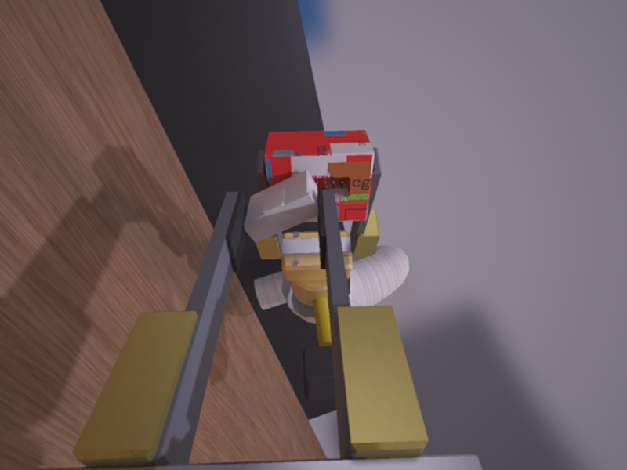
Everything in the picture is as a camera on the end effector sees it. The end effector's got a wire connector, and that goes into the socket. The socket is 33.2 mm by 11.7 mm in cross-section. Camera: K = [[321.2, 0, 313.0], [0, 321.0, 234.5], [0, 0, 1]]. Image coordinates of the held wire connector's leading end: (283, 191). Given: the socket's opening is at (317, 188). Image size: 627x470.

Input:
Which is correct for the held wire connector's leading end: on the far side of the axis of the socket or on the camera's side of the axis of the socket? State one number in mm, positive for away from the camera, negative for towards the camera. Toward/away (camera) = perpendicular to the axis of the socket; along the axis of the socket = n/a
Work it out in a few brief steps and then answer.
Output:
Leading end at (283, 191), socket at (317, 188)
Gap along the axis ≈ 2.1 mm
Pushed straight in, it lands at (283, 189)
Its miss has a component of 2.0 px away from the camera
Scale that way ≈ 1.74 px/mm
Offset = 2.0 / 1.74 = 1.1 mm
Answer: 1.1
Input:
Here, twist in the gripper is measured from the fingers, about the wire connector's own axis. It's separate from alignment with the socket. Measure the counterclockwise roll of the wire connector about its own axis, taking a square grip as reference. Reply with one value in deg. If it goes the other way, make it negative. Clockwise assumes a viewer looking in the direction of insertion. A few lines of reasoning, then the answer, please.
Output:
Across its leading end, its midline runs from (255, 204) to (312, 178)
Square in the fingers, that would run from (250, 192) to (316, 190)
So it's rolled about 27° counterclockwise
Answer: 27
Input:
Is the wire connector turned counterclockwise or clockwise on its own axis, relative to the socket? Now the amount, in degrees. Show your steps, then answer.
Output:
Across its leading end, its midline runs from (255, 204) to (312, 178)
Matched to the socket, that would run from (250, 192) to (316, 190)
So it's rolled about 27° counterclockwise
Answer: counterclockwise, 27°
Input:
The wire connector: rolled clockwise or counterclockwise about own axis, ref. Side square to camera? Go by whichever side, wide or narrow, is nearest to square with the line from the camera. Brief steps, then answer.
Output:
Across its leading end, its midline runs from (255, 204) to (312, 178)
Square to the camera, that would run from (250, 188) to (315, 195)
So it's rolled about 35° counterclockwise
Answer: counterclockwise
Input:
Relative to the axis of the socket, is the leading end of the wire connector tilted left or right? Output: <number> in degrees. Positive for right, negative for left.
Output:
0
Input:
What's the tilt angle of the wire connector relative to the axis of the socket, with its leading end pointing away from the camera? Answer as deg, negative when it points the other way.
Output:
0
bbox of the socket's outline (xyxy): [283, 177, 351, 198]
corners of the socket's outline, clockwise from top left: (283, 178), (351, 177), (349, 197), (284, 198)
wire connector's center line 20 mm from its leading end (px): (281, 215)
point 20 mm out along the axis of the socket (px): (318, 211)
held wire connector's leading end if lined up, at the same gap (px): (317, 190)
